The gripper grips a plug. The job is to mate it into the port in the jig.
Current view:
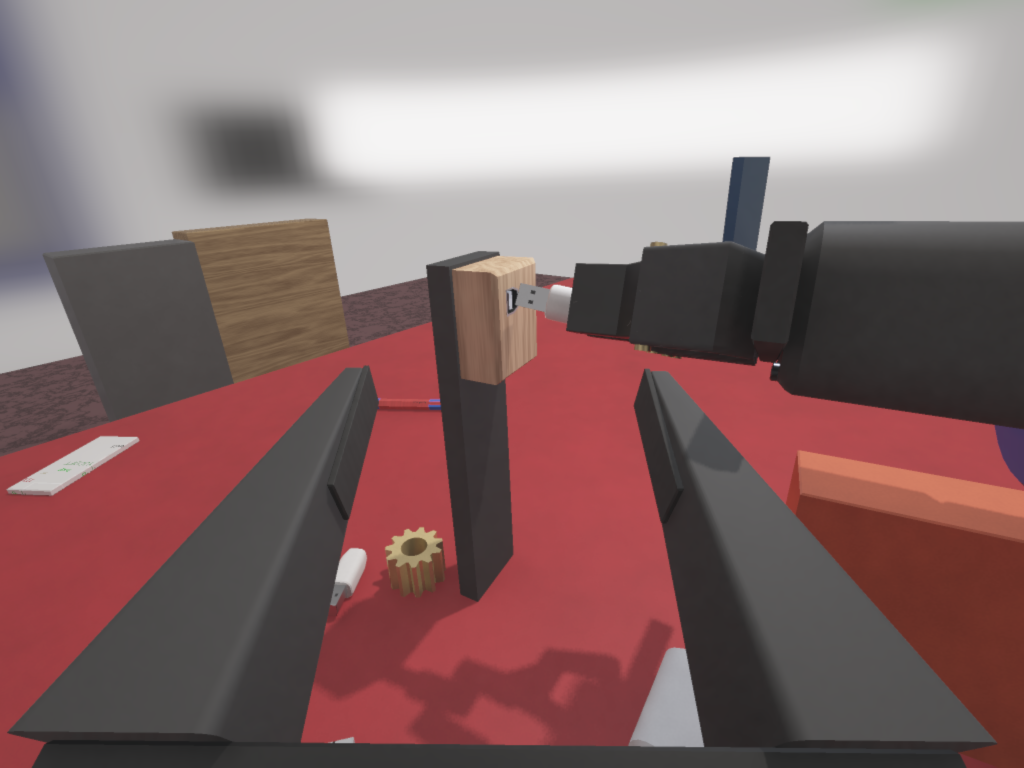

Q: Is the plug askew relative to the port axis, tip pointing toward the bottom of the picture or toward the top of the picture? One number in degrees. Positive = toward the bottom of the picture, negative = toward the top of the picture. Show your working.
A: Tip at (520, 295)
10 mm back along its center line: (546, 300)
If it were straight, that would be at (545, 297)
The difference has a component of 3.6 px toward the bottom of the picture
At about 2.85 px/mm, that's 3.6 / 2.85 = 1.3 mm
Its back end leans asin(1.3 / 10) = 7° that way, so its tip points toward the top of the picture
=> -7

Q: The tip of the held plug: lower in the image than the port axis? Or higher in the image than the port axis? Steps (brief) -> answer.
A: Tip at (520, 295), port at (512, 300)
Gap along the axis ≈ 3.1 mm
Pushed straight in, it lands at (513, 294)
Its miss has a component of 6.2 px toward the top of the picture
Scale that way ≈ 2.75 px/mm
Offset = 6.2 / 2.75 = 2.3 mm
=> higher

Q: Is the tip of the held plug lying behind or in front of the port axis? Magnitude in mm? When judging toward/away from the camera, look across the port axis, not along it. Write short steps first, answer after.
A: Tip at (520, 295), port at (512, 300)
Gap along the axis ≈ 3.1 mm
Pushed straight in, it lands at (513, 294)
Its miss has a component of 0.5 px away from the viewer
Scale that way ≈ 1.29 px/mm
Offset = 0.5 / 1.29 = 0.4 mm
=> behind, 0.4 mm

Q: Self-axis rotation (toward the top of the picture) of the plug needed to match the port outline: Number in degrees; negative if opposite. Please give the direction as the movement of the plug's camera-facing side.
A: -21
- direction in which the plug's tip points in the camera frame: [-0.89, -0.27, 0.36]
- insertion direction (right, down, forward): [-0.87, -0.16, 0.47]
